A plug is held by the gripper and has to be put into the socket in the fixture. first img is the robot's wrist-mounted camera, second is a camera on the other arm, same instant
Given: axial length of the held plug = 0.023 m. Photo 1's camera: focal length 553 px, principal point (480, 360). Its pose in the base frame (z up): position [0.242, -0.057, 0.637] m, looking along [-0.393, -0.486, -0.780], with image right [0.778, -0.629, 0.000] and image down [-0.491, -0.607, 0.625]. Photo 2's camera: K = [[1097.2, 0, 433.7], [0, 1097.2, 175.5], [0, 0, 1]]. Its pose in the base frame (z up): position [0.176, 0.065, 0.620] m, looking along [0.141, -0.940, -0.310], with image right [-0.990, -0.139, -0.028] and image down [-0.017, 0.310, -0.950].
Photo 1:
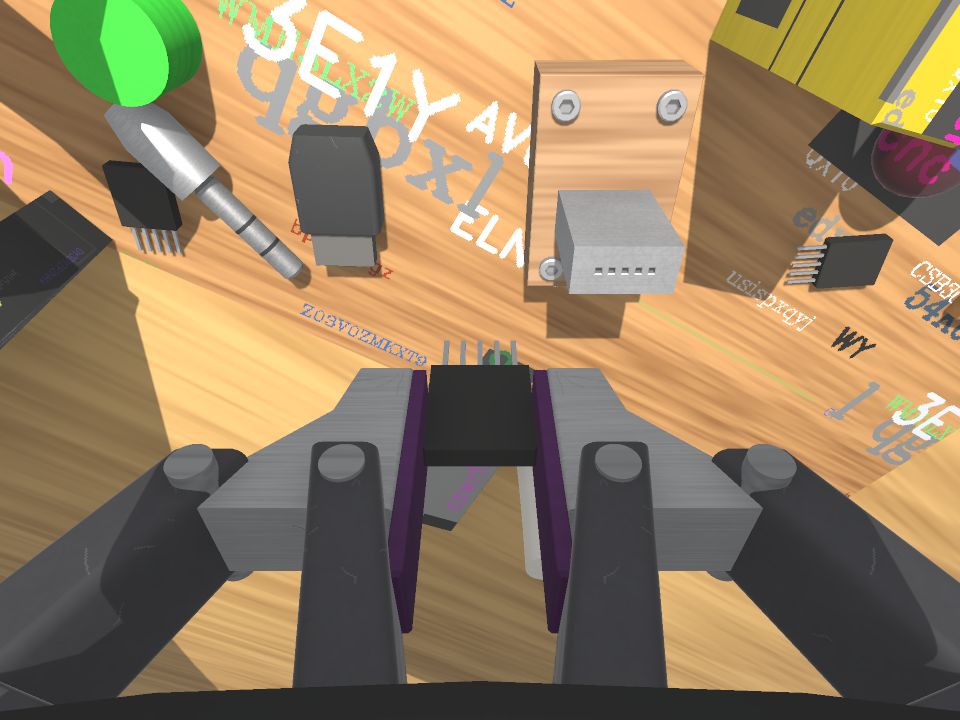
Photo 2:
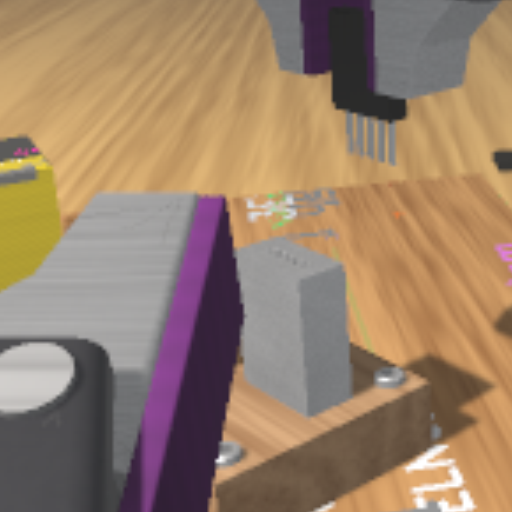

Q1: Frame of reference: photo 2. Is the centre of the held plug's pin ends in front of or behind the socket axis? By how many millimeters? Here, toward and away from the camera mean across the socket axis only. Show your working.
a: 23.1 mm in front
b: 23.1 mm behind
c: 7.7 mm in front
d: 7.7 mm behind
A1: Photo 2: leading end at (371, 158), socket at (287, 256)
Photo 1: leading end at (479, 342), socket at (625, 271)
Let g be the gap along the axis, d the offset away from photo 2's camera, and s the offset to the right in photo 2
s ≈ 15.1 mm
In photo 2 it looks 14.2 mm out along the axis: 0.93 g + 0.37 d - 0.01 s = 14.2
In photo 1 it looks 1.3 mm out along the axis: 0.54 g + 0.76 d + 0.37 s = 1.3
Solving: g = 24.6 mm, d = -23.1 mm
So: a
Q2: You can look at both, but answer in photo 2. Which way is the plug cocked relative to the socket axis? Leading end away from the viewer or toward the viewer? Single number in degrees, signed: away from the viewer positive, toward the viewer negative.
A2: 0
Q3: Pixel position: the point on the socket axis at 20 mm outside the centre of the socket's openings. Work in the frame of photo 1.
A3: (650, 332)
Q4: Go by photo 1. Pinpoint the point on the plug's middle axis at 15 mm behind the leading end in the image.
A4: (479, 410)
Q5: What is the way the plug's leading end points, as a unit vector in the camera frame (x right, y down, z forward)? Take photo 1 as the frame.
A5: [0.00, -0.63, 0.78]
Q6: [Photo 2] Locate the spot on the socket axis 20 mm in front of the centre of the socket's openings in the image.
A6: (279, 152)
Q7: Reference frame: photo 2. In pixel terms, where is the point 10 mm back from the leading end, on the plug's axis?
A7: (368, 96)
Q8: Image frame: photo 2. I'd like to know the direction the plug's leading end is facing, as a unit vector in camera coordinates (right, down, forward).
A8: [0.03, 0.95, 0.31]
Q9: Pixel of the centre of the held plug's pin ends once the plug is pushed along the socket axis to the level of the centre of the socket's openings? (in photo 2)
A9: (378, 303)
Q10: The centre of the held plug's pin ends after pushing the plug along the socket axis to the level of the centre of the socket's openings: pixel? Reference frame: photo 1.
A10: (479, 263)
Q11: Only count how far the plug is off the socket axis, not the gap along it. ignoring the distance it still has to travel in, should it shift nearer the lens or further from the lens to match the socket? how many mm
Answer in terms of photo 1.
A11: further from the lens, 8.8 mm
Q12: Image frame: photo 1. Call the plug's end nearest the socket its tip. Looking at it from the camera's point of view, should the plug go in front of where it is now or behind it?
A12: behind
